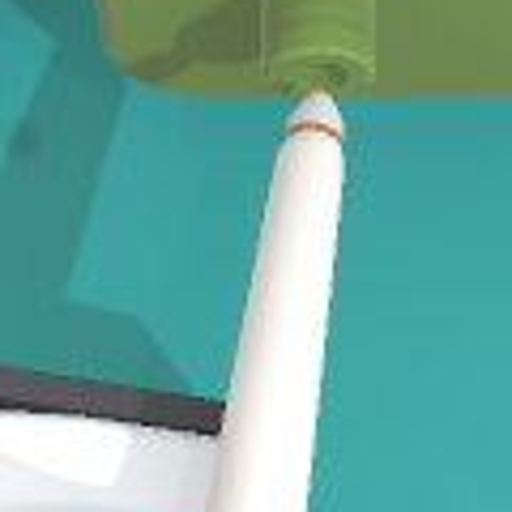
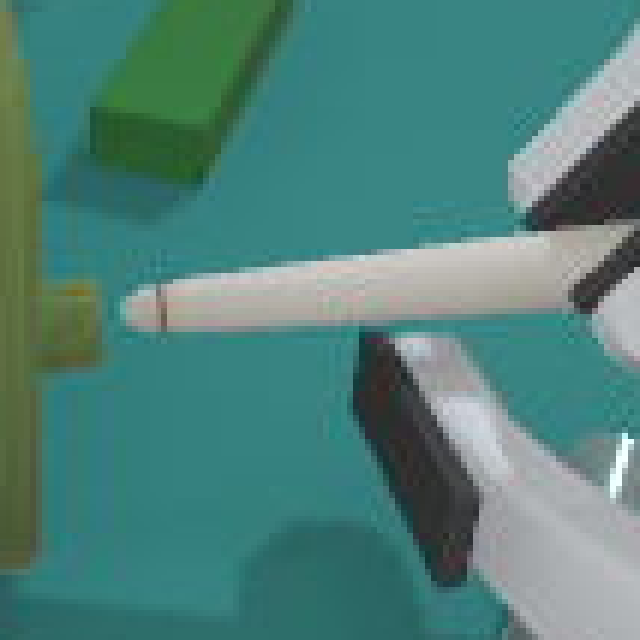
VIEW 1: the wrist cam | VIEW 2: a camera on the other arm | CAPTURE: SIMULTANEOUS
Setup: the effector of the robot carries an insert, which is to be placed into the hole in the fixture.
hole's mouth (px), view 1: (318, 77)
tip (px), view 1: (320, 99)
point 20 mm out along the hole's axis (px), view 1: (321, 328)
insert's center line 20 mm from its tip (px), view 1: (283, 334)
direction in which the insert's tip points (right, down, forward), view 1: [0.15, -0.93, 0.33]
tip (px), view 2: (121, 312)
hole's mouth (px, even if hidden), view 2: (96, 323)
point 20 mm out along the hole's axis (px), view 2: (305, 306)
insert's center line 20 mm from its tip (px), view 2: (339, 291)
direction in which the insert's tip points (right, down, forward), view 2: [-0.98, 0.10, 0.17]
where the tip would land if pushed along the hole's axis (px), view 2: (96, 314)
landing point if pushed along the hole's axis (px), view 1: (319, 71)
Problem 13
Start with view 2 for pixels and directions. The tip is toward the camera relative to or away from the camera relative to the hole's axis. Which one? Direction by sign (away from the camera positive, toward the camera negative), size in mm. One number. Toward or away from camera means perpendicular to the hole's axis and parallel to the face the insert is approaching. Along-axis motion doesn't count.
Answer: -0.7
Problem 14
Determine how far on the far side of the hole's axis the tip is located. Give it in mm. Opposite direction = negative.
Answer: -0.7
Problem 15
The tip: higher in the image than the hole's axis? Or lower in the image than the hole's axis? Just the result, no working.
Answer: higher
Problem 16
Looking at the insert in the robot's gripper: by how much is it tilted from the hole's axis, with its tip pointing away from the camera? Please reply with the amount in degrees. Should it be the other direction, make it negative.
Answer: +13
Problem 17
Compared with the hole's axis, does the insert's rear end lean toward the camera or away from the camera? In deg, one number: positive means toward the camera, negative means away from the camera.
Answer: +13
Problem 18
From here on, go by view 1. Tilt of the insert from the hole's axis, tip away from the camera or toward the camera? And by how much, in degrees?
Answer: 10° away
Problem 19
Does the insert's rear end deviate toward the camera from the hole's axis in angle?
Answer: yes
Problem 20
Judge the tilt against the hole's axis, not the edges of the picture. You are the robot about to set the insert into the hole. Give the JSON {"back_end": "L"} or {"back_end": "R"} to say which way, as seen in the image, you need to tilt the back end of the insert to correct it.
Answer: {"back_end": "R"}
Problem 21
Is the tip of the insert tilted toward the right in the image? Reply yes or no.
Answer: yes
